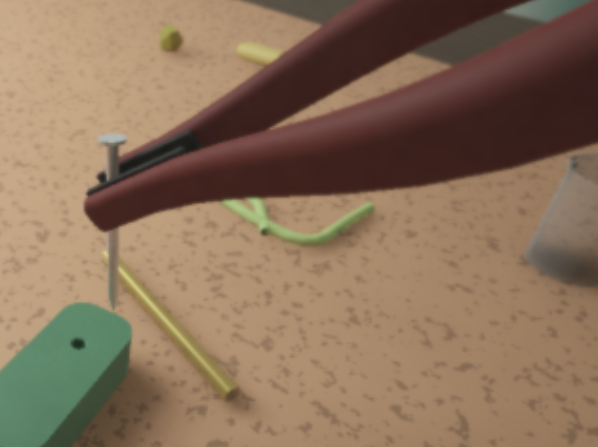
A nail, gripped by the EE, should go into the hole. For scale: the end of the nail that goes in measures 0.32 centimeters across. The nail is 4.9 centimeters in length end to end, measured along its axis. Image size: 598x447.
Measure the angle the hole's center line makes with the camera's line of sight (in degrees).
44°
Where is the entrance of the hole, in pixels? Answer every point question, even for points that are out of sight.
(78,343)
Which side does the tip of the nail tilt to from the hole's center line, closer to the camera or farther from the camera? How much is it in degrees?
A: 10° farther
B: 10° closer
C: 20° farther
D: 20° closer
B
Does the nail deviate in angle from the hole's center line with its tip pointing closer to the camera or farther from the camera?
Closer
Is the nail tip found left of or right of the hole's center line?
Right
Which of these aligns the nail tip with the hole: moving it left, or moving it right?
Left
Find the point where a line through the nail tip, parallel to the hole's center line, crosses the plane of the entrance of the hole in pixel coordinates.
(109,350)
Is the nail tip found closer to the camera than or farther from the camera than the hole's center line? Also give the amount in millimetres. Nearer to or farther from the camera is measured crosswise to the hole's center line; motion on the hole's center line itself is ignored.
Closer, 2.0 mm
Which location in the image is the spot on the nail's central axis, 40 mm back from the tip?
(112,175)
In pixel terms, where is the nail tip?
(113,309)
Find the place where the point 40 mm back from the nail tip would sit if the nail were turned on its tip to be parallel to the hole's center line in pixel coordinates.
(123,187)
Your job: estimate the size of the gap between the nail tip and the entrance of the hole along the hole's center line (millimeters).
16.9 mm
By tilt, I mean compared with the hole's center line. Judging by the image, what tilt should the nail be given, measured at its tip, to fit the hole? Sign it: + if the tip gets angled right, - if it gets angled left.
-4°
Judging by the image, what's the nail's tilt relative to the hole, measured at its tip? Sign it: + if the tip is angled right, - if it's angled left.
4°
